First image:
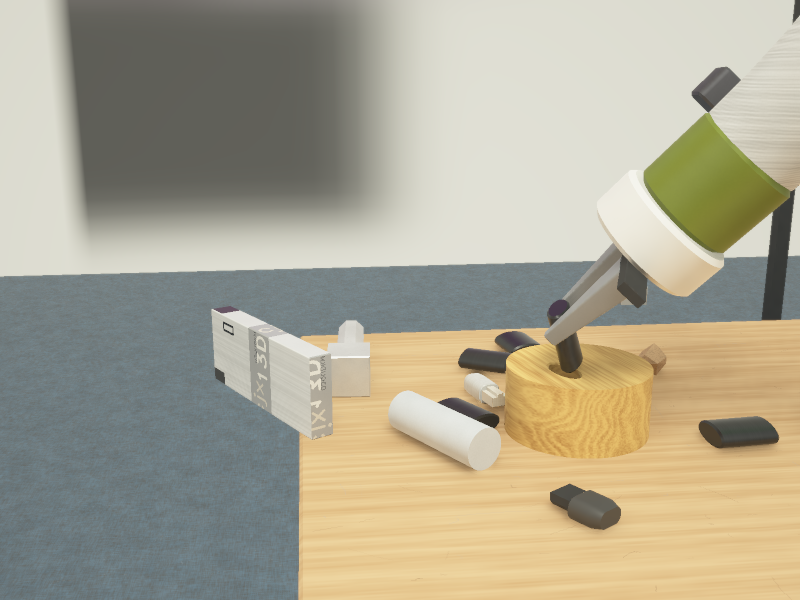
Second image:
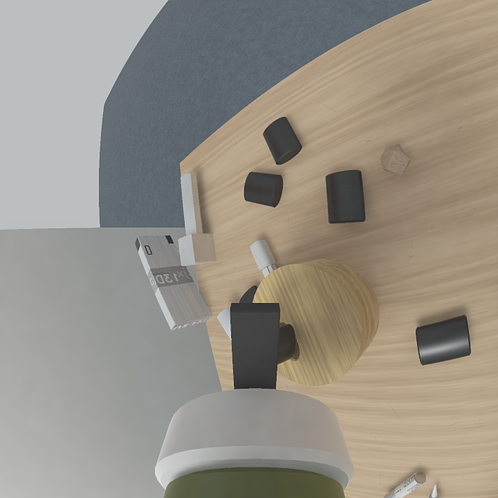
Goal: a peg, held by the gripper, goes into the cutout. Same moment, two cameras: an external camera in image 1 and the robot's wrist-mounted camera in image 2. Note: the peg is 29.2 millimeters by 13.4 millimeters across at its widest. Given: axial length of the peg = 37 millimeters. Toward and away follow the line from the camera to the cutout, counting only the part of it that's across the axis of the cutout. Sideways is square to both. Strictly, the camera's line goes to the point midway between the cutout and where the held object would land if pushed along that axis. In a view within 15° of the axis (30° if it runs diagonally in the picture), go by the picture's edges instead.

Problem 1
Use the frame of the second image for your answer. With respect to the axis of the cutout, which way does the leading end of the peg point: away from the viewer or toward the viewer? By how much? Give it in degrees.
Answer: 16 degrees toward

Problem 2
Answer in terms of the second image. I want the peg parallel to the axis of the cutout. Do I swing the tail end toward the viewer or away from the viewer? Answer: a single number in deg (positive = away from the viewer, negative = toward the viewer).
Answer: -16

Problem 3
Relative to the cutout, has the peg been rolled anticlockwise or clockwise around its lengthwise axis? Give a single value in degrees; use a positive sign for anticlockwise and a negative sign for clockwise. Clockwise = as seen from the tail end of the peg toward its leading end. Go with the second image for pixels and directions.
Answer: -37

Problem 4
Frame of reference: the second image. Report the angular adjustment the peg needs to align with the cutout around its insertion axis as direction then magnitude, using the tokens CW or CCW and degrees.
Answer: CCW 37

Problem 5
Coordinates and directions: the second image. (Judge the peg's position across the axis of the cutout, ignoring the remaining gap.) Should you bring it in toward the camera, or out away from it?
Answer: Out away from it

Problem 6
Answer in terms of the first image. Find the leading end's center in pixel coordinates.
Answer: x=572, y=363

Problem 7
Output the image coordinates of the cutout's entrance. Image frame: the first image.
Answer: x=564, y=370

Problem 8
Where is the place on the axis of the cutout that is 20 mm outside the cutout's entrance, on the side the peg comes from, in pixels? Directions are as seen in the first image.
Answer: x=565, y=338

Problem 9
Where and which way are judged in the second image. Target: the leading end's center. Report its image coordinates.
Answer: x=290, y=341

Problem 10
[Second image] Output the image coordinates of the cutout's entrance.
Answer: x=287, y=341

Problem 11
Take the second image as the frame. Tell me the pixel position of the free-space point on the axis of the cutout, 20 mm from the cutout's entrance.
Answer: x=270, y=351

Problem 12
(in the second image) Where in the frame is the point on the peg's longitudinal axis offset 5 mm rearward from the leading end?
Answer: x=284, y=344

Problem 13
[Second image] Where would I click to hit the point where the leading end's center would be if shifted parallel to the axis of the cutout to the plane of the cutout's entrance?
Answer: x=293, y=339

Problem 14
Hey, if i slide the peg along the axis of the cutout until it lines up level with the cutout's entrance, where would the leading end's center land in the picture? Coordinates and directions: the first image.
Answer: x=571, y=369

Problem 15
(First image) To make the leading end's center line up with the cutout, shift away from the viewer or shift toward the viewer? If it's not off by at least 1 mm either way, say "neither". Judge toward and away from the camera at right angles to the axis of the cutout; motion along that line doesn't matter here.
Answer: toward

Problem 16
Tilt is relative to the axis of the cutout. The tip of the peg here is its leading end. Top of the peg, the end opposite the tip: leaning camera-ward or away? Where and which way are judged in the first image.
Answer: Camera-ward
